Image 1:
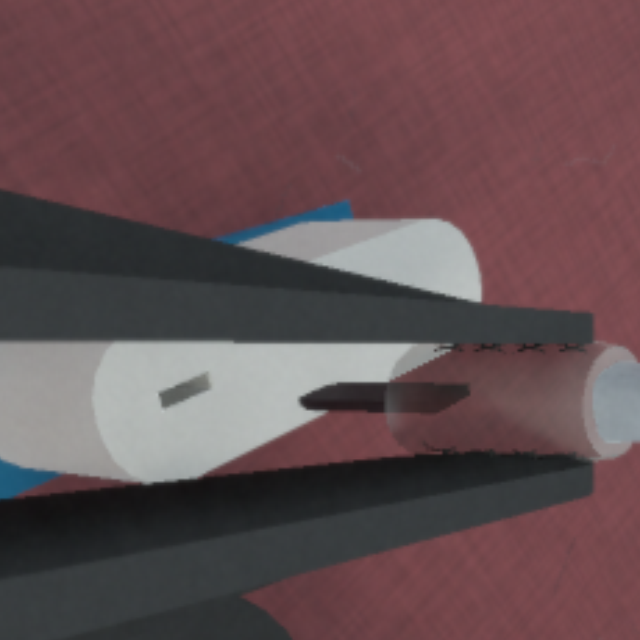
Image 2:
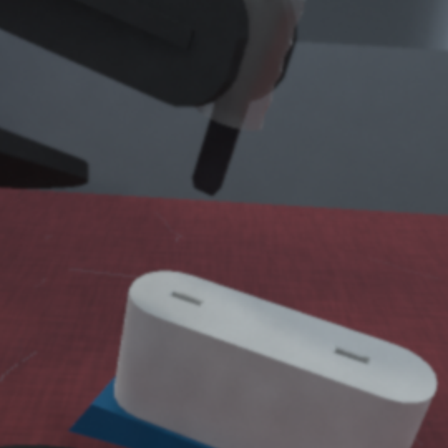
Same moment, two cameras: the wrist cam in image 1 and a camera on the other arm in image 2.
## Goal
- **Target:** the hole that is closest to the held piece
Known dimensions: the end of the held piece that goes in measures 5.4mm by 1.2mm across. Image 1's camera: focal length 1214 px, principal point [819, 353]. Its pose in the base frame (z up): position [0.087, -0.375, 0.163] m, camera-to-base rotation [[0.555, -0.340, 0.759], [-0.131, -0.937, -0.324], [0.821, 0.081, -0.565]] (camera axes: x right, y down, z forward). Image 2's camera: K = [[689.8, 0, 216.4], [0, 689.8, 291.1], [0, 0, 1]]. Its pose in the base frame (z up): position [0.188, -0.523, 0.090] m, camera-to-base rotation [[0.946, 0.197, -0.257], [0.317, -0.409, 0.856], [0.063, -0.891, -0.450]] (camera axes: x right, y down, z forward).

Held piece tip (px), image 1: [311, 395]
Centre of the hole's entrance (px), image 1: [187, 390]
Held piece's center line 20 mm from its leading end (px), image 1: [475, 398]
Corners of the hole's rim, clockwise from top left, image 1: [159, 393], [208, 372], [213, 388], [165, 409]
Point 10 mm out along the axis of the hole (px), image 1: [248, 395]
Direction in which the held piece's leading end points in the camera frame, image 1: [-0.93, 0.00, 0.36]
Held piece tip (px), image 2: [203, 191]
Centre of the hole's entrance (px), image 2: [186, 297]
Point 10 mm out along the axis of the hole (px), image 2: [195, 251]
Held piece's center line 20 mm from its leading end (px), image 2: [238, 82]
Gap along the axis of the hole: 21 mm
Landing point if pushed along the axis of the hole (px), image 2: [183, 294]
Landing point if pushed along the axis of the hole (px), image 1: [176, 386]
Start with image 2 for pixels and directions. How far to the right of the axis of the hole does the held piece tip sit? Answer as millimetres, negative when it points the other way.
-1
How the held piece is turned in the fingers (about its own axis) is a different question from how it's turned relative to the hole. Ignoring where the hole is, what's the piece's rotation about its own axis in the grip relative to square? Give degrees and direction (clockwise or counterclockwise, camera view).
18° counterclockwise
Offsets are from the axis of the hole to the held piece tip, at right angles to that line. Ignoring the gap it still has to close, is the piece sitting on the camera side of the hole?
No
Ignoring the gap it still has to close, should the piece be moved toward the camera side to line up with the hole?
Yes
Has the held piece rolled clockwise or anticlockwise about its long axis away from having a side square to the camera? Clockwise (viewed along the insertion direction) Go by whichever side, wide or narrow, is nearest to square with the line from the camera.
Clockwise
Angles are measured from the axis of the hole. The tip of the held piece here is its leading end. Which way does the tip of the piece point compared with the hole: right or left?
Left
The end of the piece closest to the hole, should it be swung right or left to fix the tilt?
It should be swung right.
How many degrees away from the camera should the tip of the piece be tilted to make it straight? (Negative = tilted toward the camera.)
-2°
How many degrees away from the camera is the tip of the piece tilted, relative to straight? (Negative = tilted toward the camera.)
2°
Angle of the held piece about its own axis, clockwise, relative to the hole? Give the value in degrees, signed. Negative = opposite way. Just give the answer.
2
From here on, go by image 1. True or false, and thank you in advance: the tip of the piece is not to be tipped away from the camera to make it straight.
False
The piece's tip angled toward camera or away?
toward
